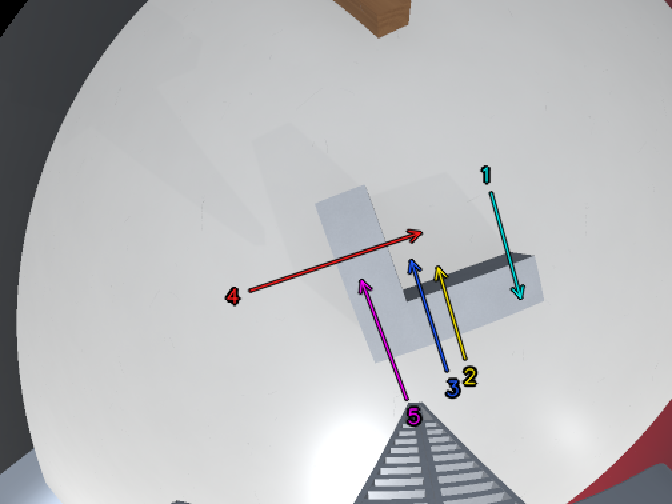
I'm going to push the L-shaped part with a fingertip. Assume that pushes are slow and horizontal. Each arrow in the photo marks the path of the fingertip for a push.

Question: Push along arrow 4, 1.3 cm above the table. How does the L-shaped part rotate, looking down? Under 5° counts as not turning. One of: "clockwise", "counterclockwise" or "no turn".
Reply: clockwise
